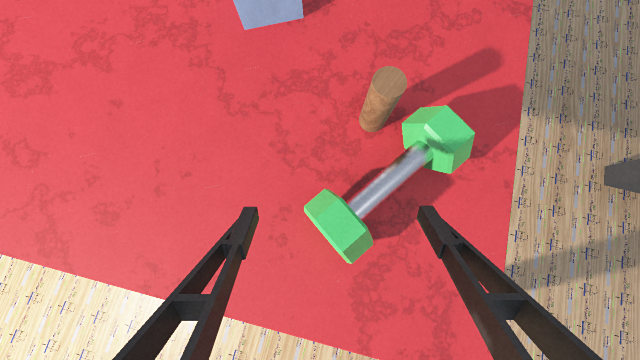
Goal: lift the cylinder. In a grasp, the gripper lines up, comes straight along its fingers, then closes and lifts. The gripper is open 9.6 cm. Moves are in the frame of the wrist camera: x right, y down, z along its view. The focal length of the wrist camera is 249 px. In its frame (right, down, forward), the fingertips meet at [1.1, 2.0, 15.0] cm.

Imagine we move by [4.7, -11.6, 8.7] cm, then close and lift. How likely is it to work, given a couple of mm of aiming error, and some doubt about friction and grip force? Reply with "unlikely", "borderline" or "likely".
likely

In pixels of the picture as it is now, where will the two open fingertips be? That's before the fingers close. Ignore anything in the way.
[330, 78] and [431, 78]

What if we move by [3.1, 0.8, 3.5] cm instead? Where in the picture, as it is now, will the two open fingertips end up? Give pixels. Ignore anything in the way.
[311, 217] and [440, 216]

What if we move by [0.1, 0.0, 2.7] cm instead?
[269, 208] and [404, 207]
